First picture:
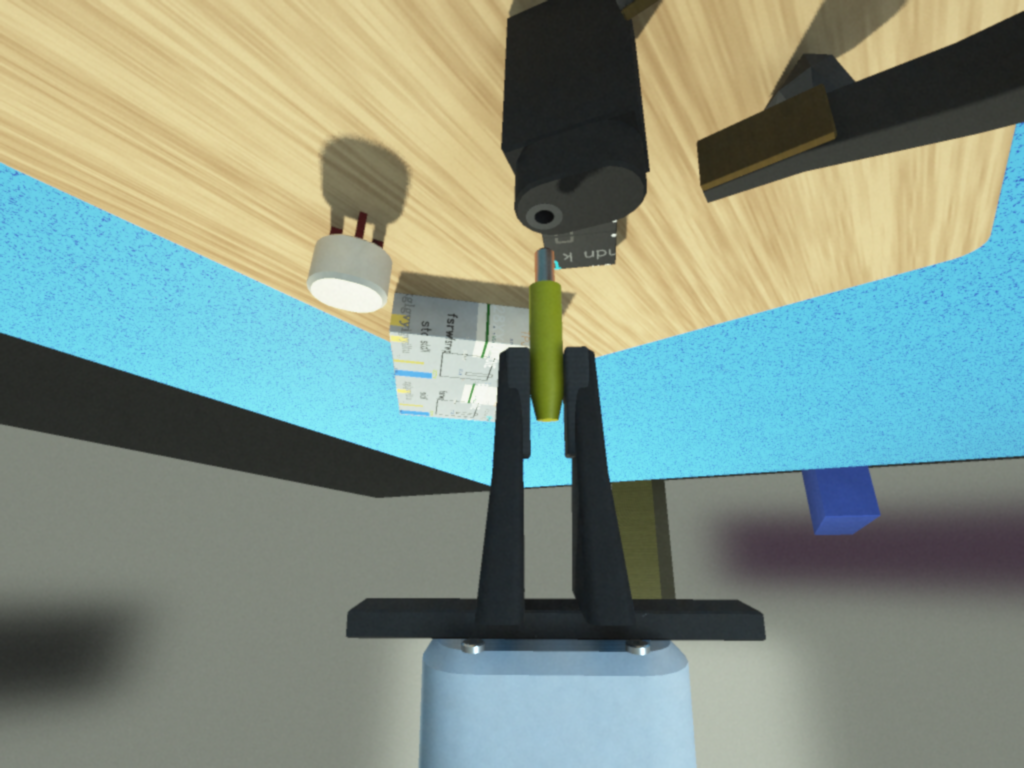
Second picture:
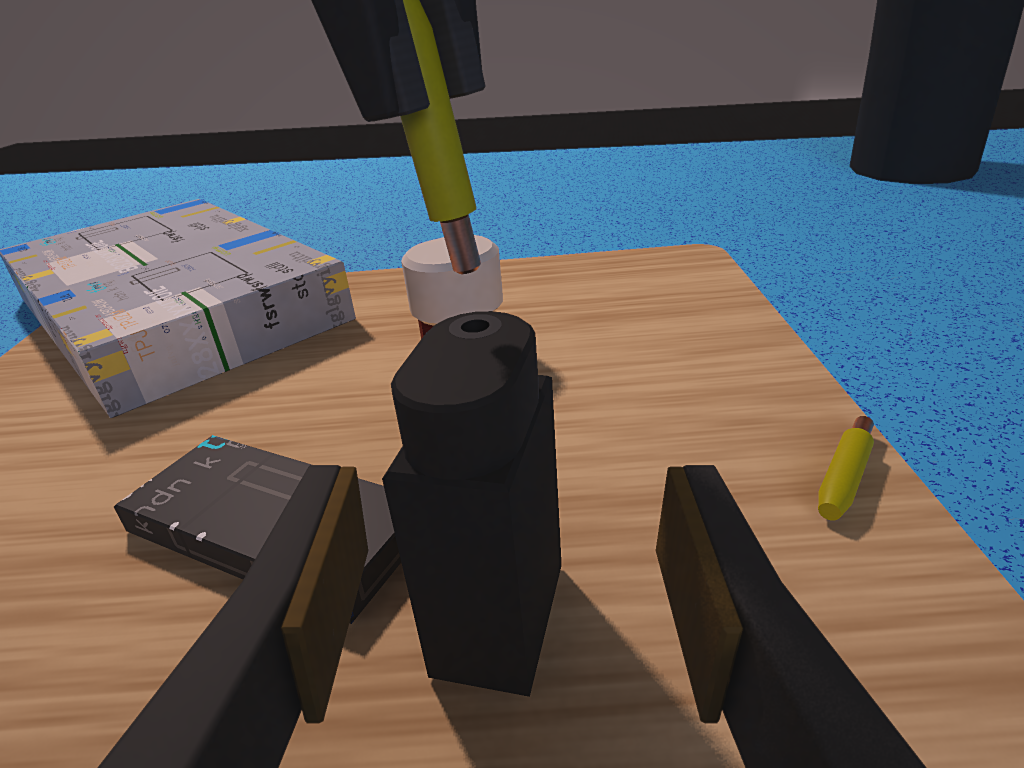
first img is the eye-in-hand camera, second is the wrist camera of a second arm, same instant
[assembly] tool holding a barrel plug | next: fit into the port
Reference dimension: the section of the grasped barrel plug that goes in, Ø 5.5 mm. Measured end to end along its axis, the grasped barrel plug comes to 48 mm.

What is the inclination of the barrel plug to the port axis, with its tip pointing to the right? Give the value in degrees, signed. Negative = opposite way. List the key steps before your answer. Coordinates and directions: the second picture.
Tip at [468, 270]
20 mm back along its center line: [439, 163]
If it were straight, that would be at [455, 163]
The difference has a component of 15.8 px to the left
At about 5.7 px/mm, that's 15.8 / 5.7 = 2.8 mm
Its back end leans asin(2.8 / 20) = 8° that way, so its tip points to the right
=> 8
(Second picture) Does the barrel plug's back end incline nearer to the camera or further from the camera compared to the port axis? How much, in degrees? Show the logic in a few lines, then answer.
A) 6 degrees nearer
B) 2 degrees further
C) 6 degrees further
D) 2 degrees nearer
If it were straight, the barrel plug would be seen about 68° from end-on
It's seen about 74° from end-on
Its back end leans 74 - 68 = 6° further from the camera, so its tip points nearer to the camera
=> C
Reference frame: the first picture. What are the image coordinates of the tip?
[544, 250]
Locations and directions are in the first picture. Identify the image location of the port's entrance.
[544, 216]
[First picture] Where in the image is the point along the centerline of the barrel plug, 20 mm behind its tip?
[545, 318]
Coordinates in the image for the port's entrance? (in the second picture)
[475, 326]
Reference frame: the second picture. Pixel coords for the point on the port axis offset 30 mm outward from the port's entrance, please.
[457, 173]
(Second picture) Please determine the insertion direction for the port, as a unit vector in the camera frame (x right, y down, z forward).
[0.08, 0.85, 0.53]
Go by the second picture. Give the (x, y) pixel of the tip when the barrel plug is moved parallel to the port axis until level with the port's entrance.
[474, 326]
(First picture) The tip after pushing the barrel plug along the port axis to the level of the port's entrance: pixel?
[544, 217]
